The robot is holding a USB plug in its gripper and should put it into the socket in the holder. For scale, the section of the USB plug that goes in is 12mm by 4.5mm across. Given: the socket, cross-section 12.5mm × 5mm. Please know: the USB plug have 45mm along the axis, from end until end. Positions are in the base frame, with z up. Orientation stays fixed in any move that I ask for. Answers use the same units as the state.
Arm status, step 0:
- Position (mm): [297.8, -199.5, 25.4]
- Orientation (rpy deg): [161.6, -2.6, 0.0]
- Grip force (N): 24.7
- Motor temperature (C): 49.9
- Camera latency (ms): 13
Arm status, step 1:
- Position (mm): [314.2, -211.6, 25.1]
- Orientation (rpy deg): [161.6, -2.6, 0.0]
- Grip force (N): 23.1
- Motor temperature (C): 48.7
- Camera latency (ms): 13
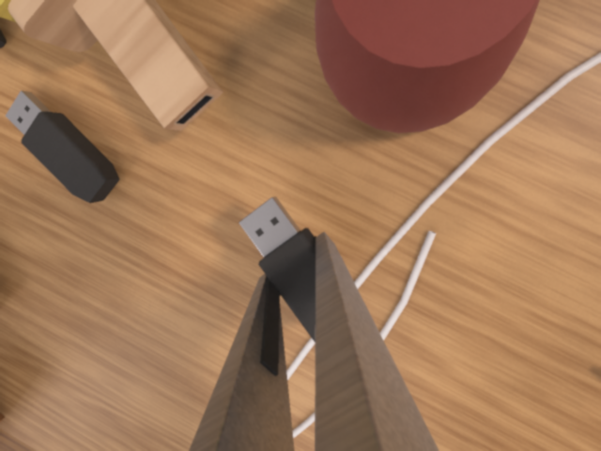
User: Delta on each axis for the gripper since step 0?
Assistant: [16.4, -12.1, -0.3]
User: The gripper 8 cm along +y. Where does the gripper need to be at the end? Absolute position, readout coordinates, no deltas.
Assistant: [314.2, -131.6, 25.1]
